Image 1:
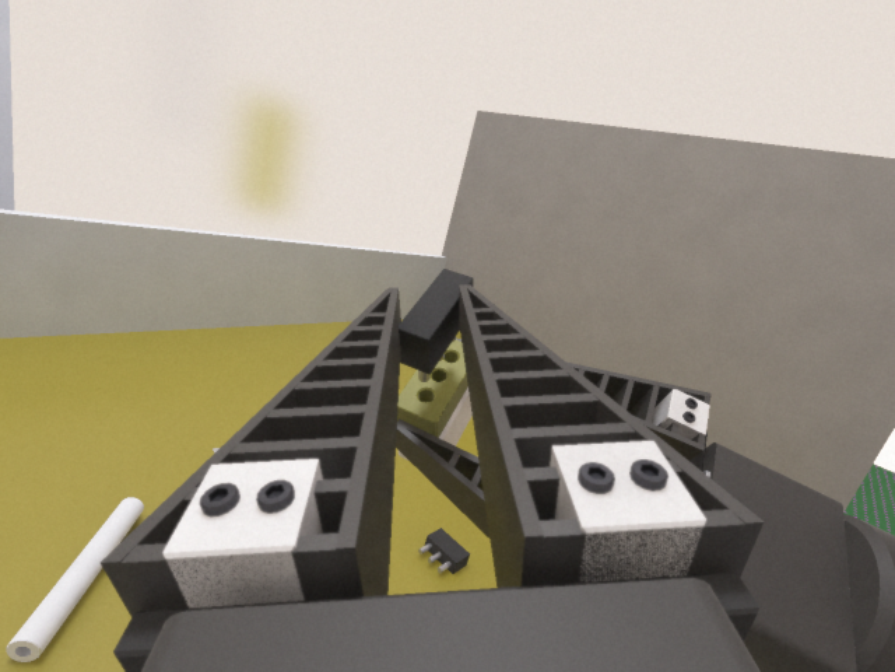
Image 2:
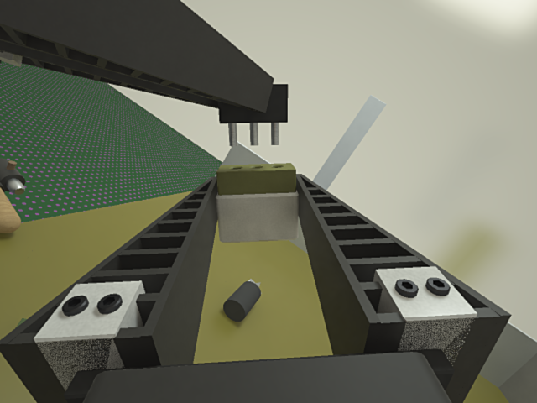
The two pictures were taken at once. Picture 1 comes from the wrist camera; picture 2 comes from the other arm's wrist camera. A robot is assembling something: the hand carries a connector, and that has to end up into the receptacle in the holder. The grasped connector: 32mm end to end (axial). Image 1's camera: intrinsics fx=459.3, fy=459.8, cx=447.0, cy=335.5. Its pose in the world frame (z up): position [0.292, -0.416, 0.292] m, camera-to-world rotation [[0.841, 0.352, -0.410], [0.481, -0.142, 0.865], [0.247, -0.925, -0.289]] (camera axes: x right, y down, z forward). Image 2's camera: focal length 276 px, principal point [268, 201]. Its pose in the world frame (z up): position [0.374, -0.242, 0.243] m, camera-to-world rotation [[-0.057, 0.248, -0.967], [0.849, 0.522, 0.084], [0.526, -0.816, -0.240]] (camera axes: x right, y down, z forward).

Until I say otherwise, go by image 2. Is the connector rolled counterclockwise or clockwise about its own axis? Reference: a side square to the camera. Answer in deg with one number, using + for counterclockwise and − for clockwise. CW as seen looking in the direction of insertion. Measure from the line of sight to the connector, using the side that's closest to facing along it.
0
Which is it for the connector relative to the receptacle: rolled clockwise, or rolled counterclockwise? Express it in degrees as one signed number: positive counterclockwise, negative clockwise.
0
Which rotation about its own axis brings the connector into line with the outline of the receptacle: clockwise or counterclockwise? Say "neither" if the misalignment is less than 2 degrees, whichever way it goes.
neither
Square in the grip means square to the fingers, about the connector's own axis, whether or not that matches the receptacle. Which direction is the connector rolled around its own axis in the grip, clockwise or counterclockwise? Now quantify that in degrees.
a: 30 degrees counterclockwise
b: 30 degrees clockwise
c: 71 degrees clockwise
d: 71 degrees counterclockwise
b
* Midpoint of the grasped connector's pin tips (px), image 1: [438, 357]
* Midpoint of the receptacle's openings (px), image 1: [439, 374]
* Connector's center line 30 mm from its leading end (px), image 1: [436, 305]
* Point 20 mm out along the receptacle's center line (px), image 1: [438, 344]
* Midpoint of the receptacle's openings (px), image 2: [256, 167]
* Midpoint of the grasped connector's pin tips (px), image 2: [254, 145]
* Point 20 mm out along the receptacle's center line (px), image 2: [254, 132]
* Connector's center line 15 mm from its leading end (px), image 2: [253, 118]
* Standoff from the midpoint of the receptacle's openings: 12.7 mm
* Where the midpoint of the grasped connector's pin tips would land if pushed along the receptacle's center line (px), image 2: [255, 167]
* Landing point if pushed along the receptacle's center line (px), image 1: [438, 375]
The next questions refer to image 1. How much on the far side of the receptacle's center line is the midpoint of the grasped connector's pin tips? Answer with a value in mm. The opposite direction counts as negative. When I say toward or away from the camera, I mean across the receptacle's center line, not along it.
-0.5
